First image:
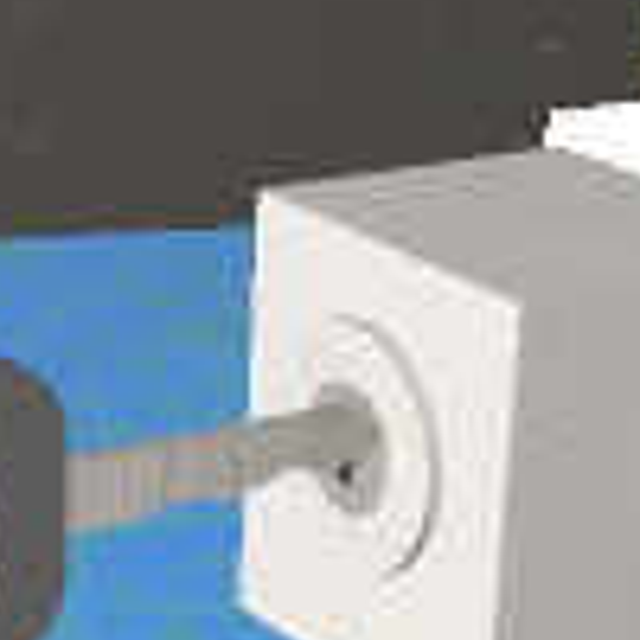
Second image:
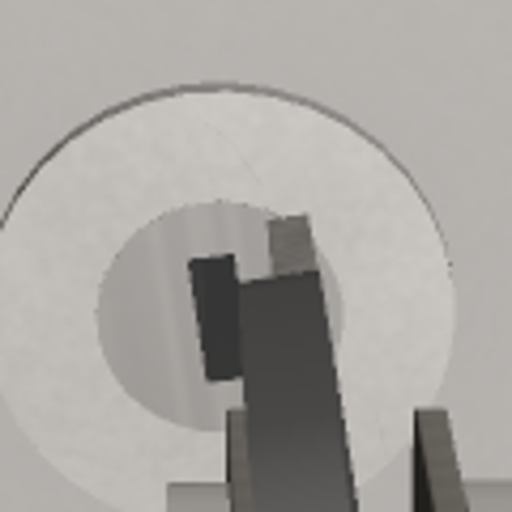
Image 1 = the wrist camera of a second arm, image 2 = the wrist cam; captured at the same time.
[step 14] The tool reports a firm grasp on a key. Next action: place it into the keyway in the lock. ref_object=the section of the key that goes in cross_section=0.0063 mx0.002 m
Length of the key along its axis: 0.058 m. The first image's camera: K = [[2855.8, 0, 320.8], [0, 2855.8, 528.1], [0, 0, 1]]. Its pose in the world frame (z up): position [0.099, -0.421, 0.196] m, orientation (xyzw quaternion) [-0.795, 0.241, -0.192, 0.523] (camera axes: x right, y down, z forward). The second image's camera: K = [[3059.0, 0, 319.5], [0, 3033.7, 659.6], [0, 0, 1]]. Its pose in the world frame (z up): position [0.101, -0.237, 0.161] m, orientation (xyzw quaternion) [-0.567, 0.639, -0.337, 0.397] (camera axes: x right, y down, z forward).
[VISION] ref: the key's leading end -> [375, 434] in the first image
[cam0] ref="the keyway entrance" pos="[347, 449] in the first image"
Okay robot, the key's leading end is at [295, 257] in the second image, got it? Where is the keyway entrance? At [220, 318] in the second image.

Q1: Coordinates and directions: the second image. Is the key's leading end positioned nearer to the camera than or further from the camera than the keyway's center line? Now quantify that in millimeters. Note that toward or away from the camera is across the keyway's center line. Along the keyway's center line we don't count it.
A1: 3.1 mm nearer
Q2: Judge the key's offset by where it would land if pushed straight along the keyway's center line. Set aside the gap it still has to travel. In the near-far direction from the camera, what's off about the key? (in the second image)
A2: It's too near the camera.
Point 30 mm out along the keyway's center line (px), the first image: [57, 509]
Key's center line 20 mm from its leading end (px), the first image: [184, 474]
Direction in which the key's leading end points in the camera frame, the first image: [0.81, -0.18, 0.56]
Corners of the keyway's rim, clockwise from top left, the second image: [187, 259], [234, 253], [252, 377], [206, 383]
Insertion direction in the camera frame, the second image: [-0.04, -0.46, 0.89]
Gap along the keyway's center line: 0.1 mm
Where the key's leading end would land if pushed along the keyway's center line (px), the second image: [295, 256]
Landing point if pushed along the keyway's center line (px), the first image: [376, 434]
